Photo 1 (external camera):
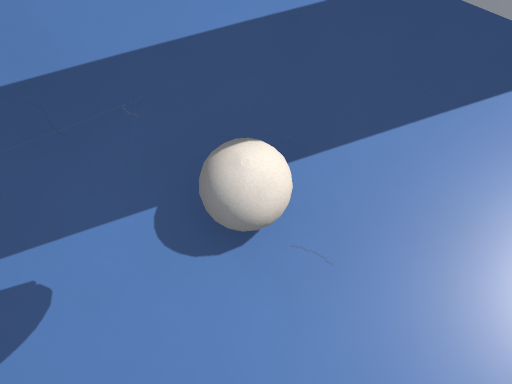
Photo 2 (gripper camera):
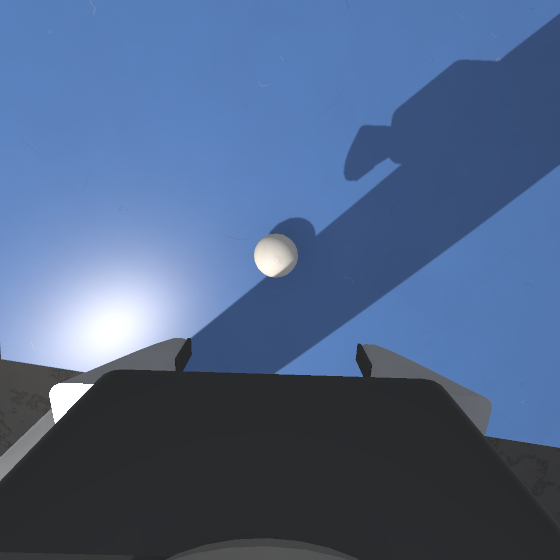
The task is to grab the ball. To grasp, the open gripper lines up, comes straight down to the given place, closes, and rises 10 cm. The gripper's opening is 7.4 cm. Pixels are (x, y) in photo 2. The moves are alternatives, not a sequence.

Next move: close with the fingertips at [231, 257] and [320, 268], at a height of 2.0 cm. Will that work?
Yes

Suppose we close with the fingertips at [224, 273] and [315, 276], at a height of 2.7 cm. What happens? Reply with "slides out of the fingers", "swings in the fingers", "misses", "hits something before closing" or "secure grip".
slides out of the fingers

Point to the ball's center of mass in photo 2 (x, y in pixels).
[276, 255]

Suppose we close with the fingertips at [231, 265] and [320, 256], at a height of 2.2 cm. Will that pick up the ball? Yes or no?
Yes

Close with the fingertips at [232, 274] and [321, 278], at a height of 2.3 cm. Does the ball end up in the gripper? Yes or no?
No

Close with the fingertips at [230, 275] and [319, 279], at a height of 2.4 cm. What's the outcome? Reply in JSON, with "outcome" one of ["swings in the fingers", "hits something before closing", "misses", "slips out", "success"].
{"outcome": "slips out"}

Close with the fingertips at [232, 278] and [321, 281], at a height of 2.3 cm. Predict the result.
A finger catches its edge, and pushes it aside.

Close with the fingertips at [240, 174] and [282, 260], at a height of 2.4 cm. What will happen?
A finger hits the ball on the way in.

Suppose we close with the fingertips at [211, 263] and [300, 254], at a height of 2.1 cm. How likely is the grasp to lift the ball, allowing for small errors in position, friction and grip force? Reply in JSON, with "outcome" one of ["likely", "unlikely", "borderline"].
{"outcome": "likely"}
